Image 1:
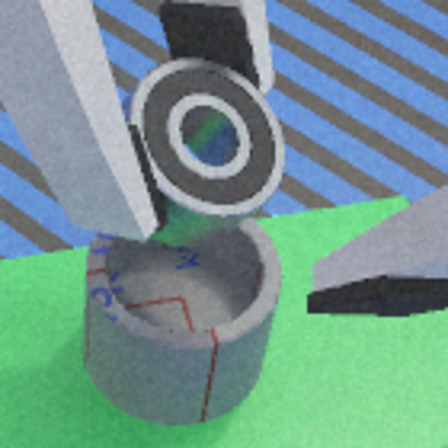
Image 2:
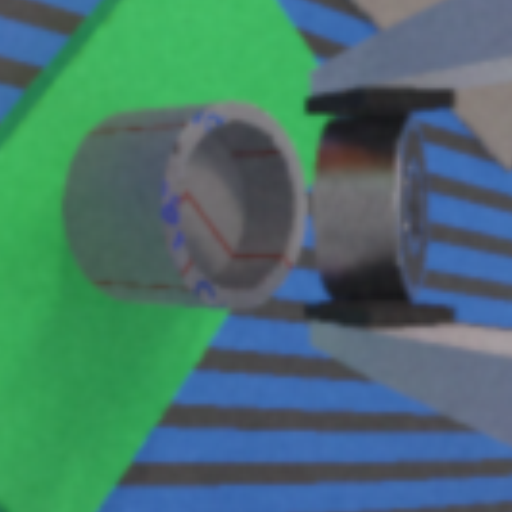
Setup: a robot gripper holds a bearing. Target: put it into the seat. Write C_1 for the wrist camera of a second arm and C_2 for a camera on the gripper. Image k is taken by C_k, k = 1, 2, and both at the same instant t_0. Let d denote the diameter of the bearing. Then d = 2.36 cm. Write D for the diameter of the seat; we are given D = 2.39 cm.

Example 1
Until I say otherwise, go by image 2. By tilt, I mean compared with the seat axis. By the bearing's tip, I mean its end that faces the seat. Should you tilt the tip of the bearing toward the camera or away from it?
away
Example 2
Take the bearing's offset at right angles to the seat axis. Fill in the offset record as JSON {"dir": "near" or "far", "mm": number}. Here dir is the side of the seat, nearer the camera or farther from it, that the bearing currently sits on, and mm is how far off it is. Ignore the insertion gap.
{"dir": "near", "mm": 3.4}
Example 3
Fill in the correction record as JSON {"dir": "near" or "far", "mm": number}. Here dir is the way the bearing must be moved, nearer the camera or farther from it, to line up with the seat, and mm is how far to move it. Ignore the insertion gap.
{"dir": "far", "mm": 3.4}
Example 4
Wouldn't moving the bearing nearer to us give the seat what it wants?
No
